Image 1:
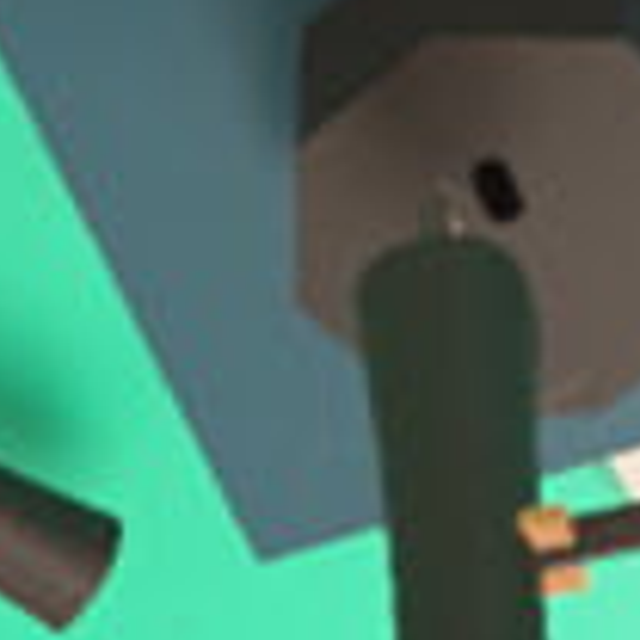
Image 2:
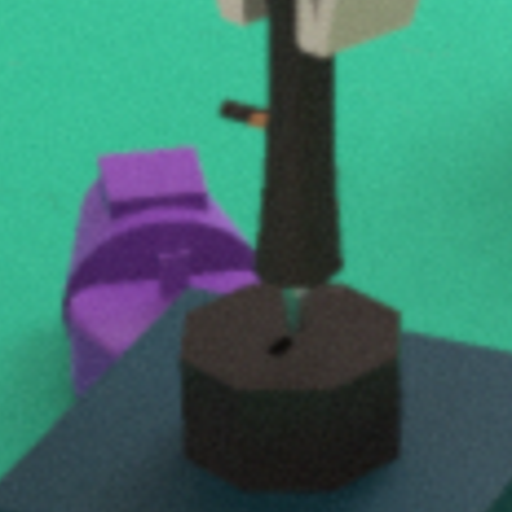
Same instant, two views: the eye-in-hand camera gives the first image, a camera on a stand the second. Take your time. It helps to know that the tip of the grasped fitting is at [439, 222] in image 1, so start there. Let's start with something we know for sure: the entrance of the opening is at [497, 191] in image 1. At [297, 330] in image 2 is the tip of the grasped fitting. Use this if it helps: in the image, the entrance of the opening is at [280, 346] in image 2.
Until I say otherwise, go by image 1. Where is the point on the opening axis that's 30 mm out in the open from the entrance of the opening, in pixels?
[524, 516]
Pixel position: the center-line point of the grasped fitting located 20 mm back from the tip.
[457, 458]
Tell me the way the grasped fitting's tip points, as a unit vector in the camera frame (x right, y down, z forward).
[-0.01, -0.50, 0.86]
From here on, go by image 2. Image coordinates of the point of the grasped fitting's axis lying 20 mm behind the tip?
[299, 183]
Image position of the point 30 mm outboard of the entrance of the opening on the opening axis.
[273, 134]
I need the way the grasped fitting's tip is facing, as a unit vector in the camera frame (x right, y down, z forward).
[-0.02, 0.94, 0.34]
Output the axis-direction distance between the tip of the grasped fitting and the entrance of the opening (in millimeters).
4.0
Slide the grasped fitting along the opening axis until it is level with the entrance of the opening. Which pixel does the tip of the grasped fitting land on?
[298, 357]
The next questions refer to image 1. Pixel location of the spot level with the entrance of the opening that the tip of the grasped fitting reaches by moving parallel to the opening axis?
[437, 185]
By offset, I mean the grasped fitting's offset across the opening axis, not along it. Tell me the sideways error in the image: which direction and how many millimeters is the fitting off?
Left, 3.6 mm
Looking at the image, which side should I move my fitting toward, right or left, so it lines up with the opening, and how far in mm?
Right, 3.6 mm
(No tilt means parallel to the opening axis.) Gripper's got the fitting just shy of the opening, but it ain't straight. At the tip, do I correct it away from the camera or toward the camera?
Away
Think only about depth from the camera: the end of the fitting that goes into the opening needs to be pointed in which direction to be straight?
Away from the camera
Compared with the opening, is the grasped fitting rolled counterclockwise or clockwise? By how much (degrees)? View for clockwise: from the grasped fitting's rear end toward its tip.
6 deg clockwise
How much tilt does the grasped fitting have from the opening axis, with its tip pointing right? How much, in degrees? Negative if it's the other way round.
-1
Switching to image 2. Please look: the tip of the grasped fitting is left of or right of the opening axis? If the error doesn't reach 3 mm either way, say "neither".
neither
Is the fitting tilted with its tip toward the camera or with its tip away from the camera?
It's tilted 4° with its tip toward the camera.
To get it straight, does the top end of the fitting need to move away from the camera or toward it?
Toward
